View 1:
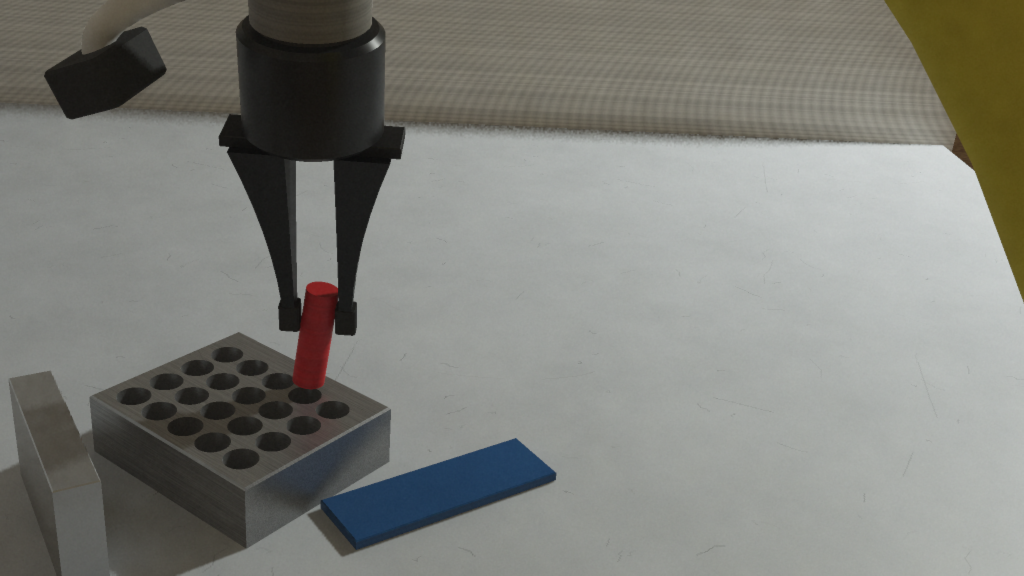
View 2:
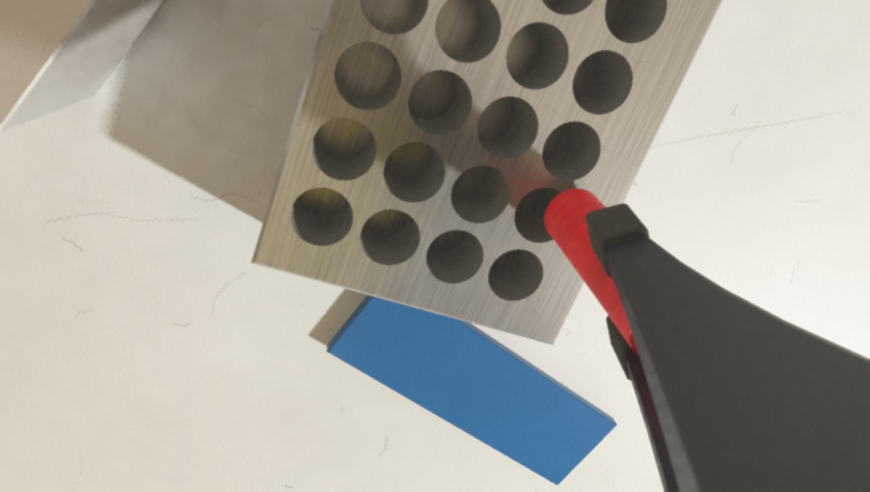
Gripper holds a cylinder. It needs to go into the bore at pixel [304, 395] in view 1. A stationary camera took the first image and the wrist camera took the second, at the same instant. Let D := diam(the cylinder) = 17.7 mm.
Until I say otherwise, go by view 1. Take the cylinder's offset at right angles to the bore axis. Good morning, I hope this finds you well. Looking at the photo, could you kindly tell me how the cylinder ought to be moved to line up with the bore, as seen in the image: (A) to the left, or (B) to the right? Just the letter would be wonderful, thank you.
A
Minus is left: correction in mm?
-2 mm
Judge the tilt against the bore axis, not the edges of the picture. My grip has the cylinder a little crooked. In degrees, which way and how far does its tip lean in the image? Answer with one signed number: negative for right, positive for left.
7.5°
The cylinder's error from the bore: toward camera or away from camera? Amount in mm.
Away from camera, 8 mm.
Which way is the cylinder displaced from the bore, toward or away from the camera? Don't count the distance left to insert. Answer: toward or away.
away
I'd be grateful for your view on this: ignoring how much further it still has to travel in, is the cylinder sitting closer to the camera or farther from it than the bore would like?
farther
